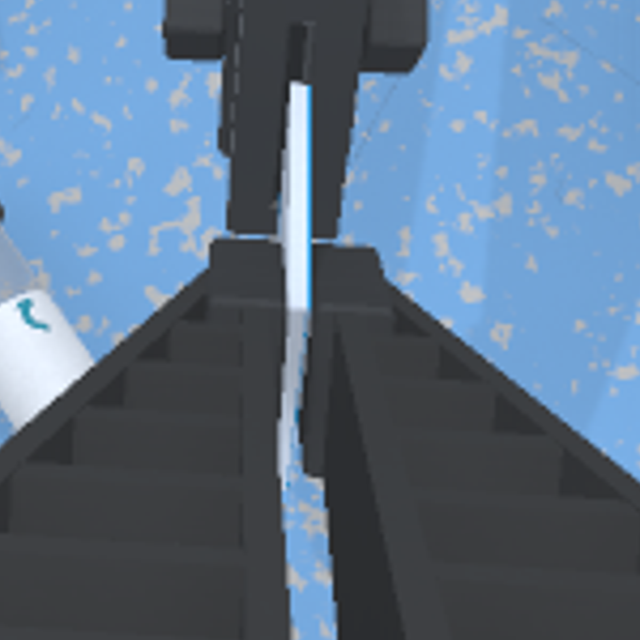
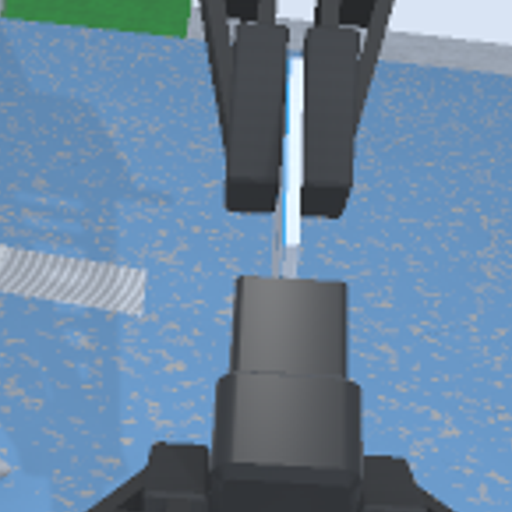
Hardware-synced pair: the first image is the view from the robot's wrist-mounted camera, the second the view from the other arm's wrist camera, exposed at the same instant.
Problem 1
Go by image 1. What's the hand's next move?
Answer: It's lined up and straight, so push it straight in.
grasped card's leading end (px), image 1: [292, 175]
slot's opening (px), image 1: [293, 119]
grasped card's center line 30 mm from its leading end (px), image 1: [289, 387]
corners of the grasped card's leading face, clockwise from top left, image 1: [291, 82], [312, 83], [293, 262], [273, 260]
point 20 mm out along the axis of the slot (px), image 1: [291, 244]
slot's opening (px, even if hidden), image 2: [281, 369]
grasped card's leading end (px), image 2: [283, 309]
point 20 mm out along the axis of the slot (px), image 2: [285, 244]
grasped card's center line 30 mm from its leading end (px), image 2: [288, 135]
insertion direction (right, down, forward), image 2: [-0.06, 0.82, -0.58]
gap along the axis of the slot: 9.4 mm
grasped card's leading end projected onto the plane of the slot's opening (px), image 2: [281, 369]
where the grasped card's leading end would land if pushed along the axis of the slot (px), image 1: [293, 119]
